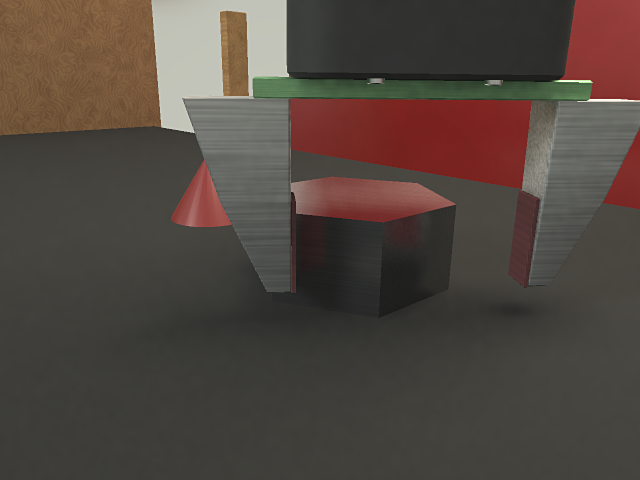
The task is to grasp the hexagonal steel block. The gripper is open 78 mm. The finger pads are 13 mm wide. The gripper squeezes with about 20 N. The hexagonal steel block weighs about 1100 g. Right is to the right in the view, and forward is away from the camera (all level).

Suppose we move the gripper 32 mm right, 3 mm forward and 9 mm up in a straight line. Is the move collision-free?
No
